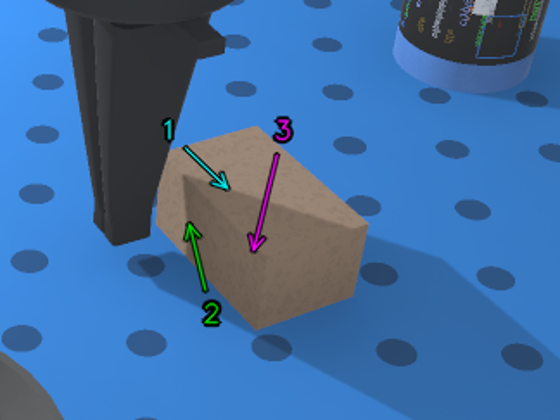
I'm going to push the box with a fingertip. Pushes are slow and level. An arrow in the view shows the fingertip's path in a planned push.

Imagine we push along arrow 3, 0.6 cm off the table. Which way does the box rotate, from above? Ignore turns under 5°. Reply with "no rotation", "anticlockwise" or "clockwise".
anticlockwise
